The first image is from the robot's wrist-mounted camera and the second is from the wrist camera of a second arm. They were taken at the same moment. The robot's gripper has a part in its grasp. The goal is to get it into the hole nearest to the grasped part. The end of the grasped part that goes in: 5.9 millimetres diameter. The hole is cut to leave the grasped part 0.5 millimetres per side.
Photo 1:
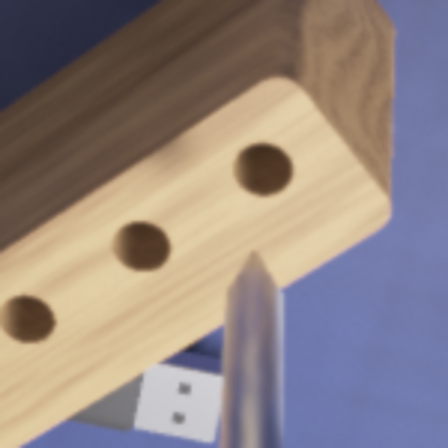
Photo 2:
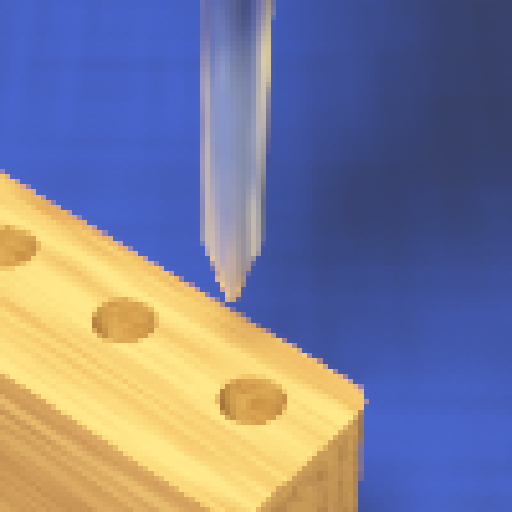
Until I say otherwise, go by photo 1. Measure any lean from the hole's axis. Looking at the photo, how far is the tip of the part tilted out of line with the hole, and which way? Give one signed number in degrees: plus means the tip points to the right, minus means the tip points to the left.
-3°
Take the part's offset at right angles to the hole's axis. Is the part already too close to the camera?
No
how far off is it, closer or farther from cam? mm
farther, 2 mm
